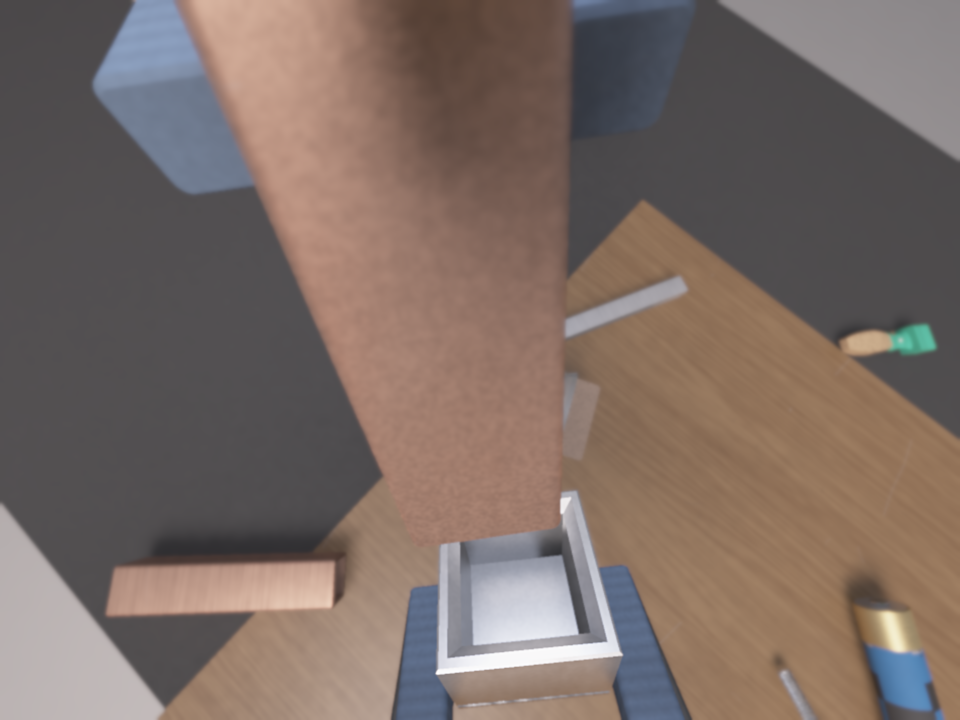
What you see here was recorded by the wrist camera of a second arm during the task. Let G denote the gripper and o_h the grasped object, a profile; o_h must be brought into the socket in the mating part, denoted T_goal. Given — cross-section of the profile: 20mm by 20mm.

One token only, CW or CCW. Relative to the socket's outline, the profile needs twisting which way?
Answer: CW

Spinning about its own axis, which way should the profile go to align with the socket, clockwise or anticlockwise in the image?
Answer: It should go clockwise.

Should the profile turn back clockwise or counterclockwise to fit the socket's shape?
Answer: clockwise

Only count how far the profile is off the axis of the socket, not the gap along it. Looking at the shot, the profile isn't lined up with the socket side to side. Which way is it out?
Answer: Left

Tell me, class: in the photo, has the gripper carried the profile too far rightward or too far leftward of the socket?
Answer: It has carried it too far leftward.

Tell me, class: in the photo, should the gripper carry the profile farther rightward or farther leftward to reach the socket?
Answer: It should carry it farther rightward.

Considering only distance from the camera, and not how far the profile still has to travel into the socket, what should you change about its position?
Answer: Move it closer to the camera
